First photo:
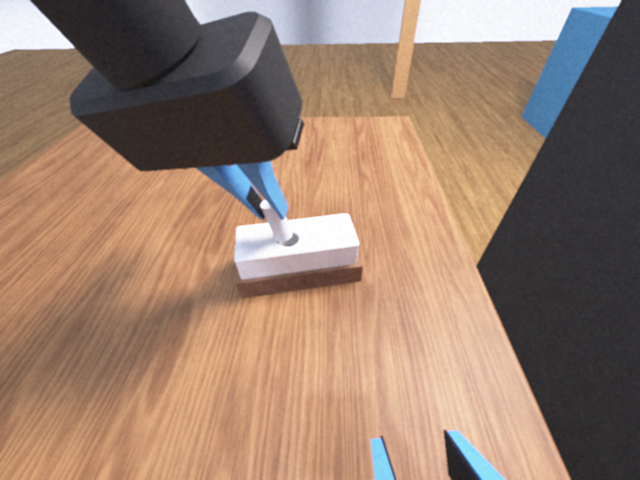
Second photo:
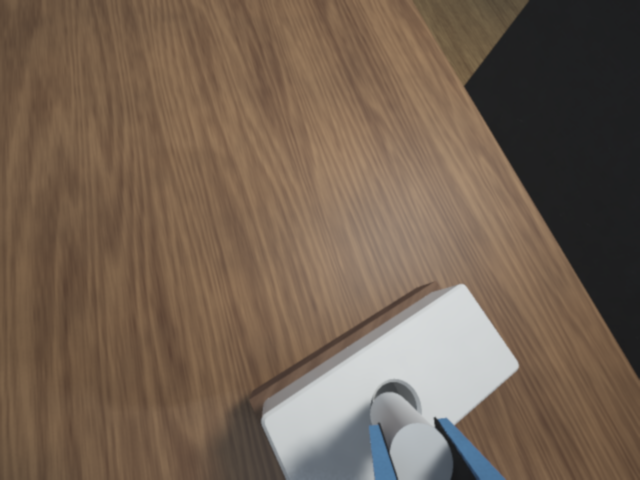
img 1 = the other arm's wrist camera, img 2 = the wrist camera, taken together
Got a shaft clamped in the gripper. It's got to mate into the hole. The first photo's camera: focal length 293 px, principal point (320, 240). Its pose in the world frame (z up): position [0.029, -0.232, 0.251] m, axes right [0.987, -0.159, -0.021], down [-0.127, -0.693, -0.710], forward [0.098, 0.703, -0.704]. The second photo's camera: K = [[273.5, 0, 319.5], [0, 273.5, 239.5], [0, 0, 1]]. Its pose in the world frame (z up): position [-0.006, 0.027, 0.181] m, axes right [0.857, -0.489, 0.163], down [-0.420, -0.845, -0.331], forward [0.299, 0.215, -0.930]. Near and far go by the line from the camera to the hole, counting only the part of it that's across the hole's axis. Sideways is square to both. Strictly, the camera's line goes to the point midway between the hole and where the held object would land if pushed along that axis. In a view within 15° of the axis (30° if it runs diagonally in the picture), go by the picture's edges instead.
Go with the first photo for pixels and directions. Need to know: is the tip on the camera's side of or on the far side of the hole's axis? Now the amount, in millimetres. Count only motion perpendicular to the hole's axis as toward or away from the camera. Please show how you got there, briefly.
The first photo: tip at (283, 235), hole at (288, 238)
The second photo: tip at (391, 415), hole at (396, 408)
Let g be the gap along the axis, d the offset away from the first photo's camera, and s the offset to the right in the first photo
s ≈ -4.3 mm
In the first photo it looks 3.1 mm out along the axis: 0.72 g + 0.69 d + 0.01 s = 3.1
In the second photo it looks -1.1 mm out along the axis: 0.43 g - 0.77 d + 0.46 s = -1.1
Solving: g = 3.6 mm, d = 0.8 mm
Answer: 0.8 mm to the far side
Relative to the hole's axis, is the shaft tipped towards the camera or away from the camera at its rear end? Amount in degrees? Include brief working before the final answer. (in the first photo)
Tip at (283, 235)
30 mm back along its center line: (273, 211)
If it were straight, that would be at (279, 211)
The difference has a component of 1.6 px away from the camera
At about 0.7 px/mm, that's 1.6 / 0.7 = 2.3 mm
Its rear end leans asin(2.3 / 30) = 4° that way, so its tip points towards the camera
Answer: 4° away
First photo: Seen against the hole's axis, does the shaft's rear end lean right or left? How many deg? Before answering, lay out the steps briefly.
Tip at (283, 235)
30 mm back along its center line: (273, 211)
If it were straight, that would be at (279, 211)
The difference has a component of 6.3 px left
At about 1.13 px/mm, that's 6.3 / 1.13 = 5.6 mm
Its rear end leans asin(5.6 / 30) = 11° that way, so its tip points right
Answer: 11° left
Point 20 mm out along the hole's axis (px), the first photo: (286, 223)
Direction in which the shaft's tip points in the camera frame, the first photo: [0.22, 0.72, 0.66]
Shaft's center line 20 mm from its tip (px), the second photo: (403, 433)
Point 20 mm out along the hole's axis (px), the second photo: (419, 422)
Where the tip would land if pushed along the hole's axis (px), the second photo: (387, 413)
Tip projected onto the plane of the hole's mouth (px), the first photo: (283, 238)
